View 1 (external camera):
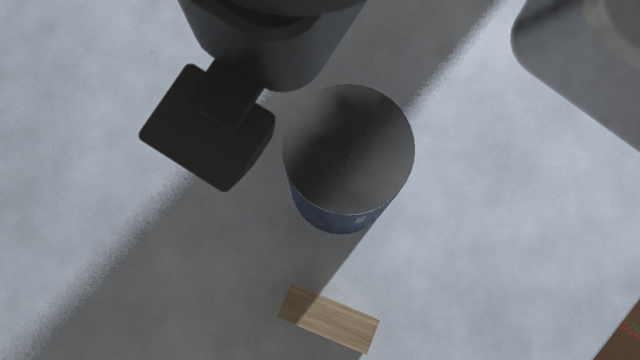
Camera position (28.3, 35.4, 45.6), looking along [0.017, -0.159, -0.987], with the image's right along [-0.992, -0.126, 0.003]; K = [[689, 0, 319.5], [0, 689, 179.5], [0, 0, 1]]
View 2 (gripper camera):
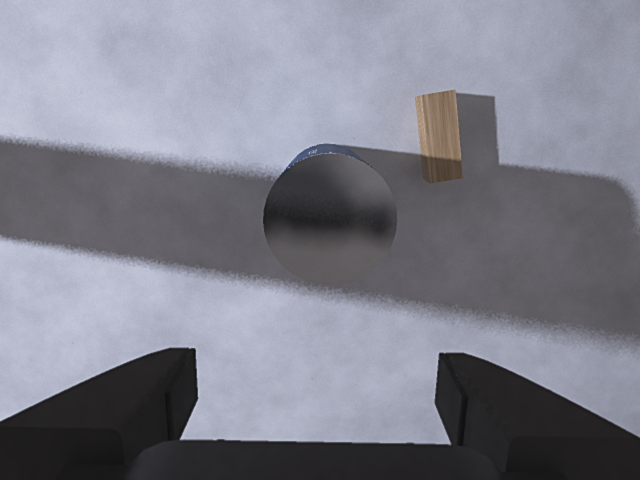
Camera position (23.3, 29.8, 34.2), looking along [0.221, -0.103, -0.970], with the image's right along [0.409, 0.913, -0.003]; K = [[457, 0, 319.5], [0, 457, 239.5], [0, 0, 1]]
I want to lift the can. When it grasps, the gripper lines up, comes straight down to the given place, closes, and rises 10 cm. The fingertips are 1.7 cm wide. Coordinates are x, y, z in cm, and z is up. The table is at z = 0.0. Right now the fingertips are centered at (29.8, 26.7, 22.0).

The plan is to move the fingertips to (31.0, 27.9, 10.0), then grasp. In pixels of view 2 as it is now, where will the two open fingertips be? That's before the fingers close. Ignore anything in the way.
(282, 268) and (410, 271)

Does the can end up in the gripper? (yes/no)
no

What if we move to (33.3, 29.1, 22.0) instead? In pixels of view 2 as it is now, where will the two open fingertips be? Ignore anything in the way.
(318, 437) and (548, 441)

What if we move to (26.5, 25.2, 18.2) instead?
(146, 257) and (340, 261)

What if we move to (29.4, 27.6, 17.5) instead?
(244, 295) and (427, 298)

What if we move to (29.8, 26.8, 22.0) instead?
(201, 373) and (440, 377)

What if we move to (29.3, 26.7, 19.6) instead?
(209, 325) and (414, 329)

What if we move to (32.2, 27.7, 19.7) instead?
(269, 382) and (469, 386)

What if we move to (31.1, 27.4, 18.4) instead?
(254, 343) and (441, 347)

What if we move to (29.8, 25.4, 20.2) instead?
(177, 359) and (387, 363)
